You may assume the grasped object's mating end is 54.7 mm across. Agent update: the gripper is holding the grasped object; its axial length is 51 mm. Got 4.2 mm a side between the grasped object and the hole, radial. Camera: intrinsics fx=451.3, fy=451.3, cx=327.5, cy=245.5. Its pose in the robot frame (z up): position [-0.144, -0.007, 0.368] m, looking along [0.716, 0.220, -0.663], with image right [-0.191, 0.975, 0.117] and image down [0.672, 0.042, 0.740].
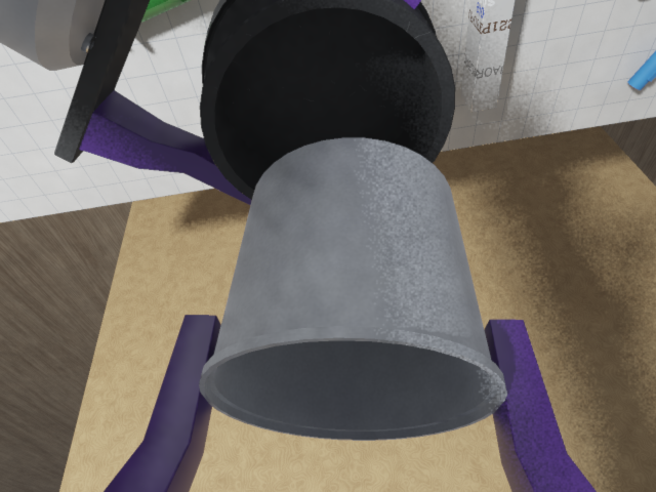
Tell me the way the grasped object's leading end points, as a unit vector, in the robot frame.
[-0.12, 0.13, -0.98]
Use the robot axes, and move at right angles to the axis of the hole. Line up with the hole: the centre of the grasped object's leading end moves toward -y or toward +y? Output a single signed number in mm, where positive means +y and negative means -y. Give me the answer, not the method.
-7
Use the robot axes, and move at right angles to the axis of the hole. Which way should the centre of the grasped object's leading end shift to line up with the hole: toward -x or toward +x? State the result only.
-x
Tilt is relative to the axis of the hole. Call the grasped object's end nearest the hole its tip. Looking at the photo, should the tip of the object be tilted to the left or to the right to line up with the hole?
To the left.
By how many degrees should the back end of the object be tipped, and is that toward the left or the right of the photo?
8.6°, toward the right.
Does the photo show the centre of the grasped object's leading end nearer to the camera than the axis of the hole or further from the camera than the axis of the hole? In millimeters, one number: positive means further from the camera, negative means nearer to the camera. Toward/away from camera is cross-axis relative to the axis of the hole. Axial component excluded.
+16
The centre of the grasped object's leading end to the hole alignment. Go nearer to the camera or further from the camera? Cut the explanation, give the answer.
nearer
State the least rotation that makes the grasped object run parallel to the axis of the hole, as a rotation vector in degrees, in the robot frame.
[-6, -7, 0]
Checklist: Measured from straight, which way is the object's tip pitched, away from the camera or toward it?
The tip is pitched 4.8° toward the camera.
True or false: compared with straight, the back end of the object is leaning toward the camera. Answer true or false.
false
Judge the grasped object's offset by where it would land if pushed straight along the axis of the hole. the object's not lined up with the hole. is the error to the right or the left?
to the right
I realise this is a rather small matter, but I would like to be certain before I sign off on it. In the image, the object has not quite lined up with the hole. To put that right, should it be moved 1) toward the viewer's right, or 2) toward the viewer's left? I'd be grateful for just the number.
2
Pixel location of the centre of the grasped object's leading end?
[351, 215]
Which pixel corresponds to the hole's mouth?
[330, 127]
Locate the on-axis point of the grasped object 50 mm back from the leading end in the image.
[350, 397]
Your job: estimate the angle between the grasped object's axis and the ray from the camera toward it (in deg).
49.4 degrees
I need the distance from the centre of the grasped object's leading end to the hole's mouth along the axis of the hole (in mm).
20 mm
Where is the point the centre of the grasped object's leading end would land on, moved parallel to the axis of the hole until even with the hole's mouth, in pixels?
[342, 171]
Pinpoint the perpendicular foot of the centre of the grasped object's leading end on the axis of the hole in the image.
[338, 171]
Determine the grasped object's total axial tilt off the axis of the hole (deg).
9.8 degrees
